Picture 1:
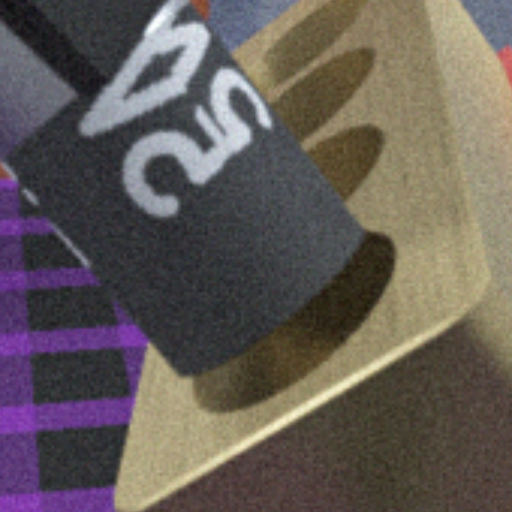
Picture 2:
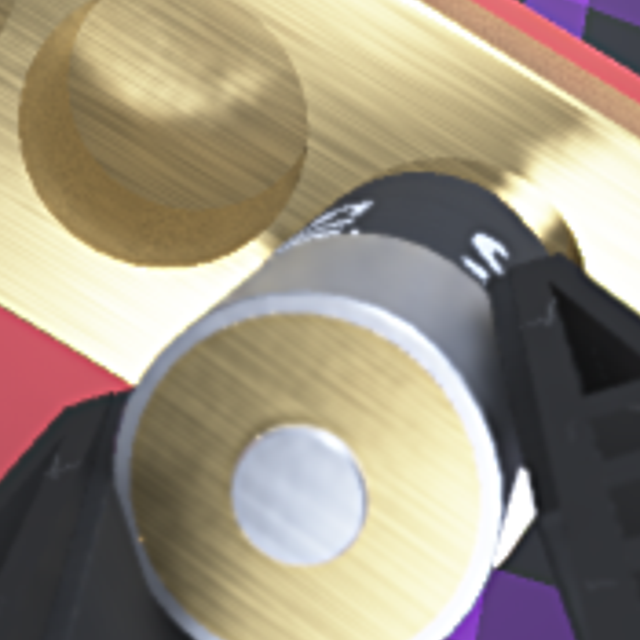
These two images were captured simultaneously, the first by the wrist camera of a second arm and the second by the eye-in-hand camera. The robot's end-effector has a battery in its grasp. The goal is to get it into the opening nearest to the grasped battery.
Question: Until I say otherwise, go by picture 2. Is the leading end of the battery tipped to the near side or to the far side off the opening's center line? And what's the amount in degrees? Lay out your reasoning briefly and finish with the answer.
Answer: Leading end at [423, 307]
50 mm back along its center line: [301, 491]
If it were straight, that would be at [429, 550]
The difference has a component of 56.8 px to the near side
At about 14.8 px/mm, that's 56.8 / 14.8 = 3.8 mm
Its tail end leans asin(3.8 / 50) = 4° that way, so its leading end points to the far side
Answer: 4° to the far side
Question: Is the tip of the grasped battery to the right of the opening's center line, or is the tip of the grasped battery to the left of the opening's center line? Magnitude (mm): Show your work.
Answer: Leading end at [423, 307], opening at [445, 299]
Gap along the axis ≈ 2.2 mm
Pushed straight in, it lands at [423, 300]
Its miss has a component of 21.5 px left
Scale that way ≈ 10.47 px/mm
Offset = 21.5 / 10.47 = 2.1 mm
Answer: 2.1 mm left
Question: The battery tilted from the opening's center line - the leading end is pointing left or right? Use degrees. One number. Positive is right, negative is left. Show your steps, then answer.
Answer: Leading end at [423, 307]
50 mm back along its center line: [301, 491]
If it were straight, that would be at [429, 550]
The difference has a component of 125.1 px left
At about 15.56 px/mm, that's 125.1 / 15.56 = 8.0 mm
Its tail end leans asin(8.0 / 50) = 9° that way, so its leading end points right
Answer: 9
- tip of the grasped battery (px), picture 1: [269, 303]
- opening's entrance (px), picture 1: [290, 319]
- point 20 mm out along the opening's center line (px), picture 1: [174, 184]
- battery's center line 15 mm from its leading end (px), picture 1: [184, 196]
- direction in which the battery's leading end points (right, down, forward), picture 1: [0.63, 0.74, 0.23]
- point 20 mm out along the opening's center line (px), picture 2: [450, 372]
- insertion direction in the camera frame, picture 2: [0.04, -0.13, 0.99]
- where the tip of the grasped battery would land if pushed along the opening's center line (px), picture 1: [282, 317]
